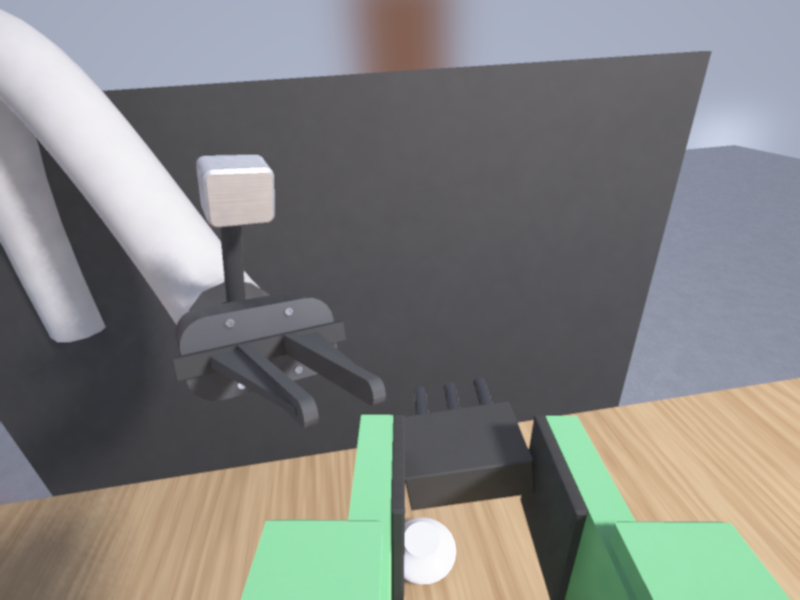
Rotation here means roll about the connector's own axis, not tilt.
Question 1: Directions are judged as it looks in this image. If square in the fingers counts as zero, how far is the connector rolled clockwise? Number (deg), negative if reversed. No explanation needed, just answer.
-9.9
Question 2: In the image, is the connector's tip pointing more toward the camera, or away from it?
away
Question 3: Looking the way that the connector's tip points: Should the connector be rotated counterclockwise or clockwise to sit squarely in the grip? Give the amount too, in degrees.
9.9° clockwise
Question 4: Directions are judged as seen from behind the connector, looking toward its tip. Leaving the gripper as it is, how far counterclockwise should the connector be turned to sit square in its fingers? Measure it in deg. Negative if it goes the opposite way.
-9.9
